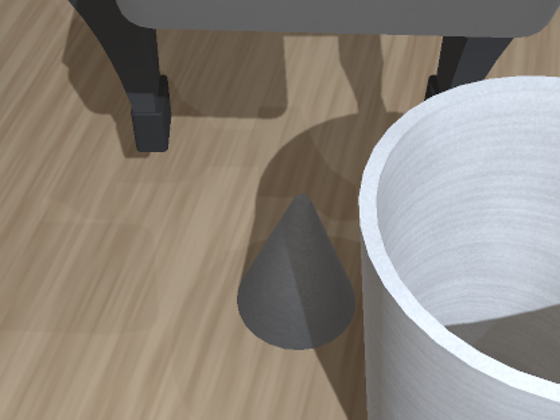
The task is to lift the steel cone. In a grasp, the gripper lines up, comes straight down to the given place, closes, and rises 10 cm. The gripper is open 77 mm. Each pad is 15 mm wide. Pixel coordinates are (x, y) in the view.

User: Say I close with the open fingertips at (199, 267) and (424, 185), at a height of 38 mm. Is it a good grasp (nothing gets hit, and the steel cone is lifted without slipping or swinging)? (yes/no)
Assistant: yes
